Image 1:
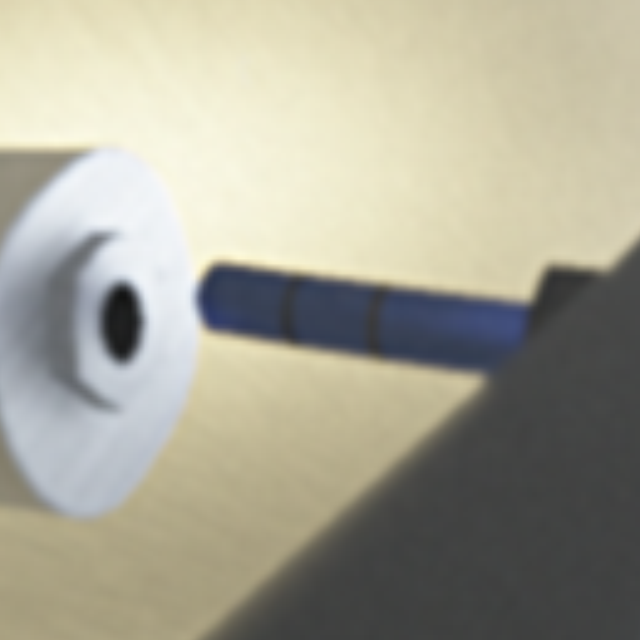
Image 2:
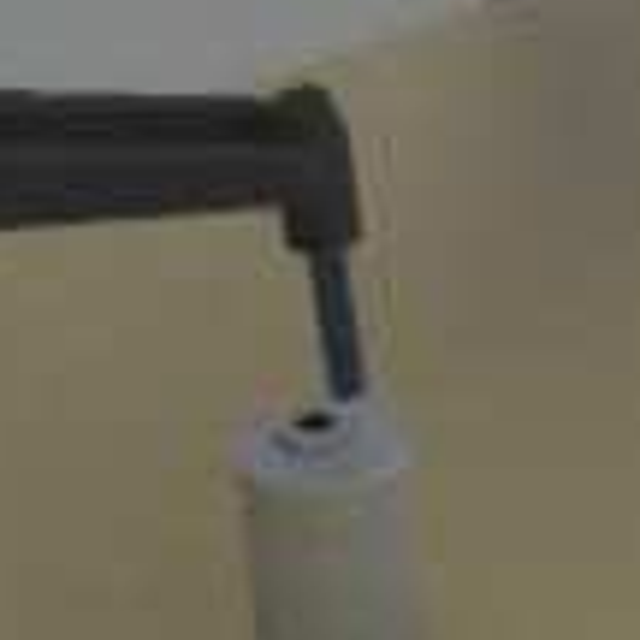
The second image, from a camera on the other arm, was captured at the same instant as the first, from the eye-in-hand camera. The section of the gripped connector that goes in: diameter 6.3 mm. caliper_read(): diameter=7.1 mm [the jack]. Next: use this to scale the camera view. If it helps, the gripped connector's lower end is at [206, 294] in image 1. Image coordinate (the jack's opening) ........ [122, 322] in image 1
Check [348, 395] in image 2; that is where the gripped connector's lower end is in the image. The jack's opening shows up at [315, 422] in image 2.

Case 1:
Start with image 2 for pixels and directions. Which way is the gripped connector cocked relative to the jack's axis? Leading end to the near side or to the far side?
far side
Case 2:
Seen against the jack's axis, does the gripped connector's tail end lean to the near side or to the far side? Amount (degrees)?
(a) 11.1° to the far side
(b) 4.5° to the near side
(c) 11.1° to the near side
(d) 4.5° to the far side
b
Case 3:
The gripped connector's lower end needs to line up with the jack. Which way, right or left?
left
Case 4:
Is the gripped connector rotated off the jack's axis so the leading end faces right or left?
right
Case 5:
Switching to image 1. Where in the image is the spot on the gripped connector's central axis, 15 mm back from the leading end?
[365, 319]
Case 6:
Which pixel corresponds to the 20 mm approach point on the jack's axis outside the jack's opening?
[339, 334]
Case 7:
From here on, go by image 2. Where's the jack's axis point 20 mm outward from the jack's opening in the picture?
[304, 315]
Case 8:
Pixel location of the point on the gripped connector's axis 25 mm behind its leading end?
[328, 264]
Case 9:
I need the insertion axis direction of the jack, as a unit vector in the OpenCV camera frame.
[0.06, 0.88, 0.47]
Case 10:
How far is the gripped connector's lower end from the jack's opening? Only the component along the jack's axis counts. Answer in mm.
5 mm
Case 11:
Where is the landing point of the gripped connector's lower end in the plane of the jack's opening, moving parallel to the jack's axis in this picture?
[350, 420]
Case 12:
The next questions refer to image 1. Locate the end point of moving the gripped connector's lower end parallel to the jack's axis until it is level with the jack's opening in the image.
[158, 292]
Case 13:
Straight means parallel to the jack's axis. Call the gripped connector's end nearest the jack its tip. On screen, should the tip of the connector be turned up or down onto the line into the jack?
down
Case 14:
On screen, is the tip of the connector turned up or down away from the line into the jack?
up
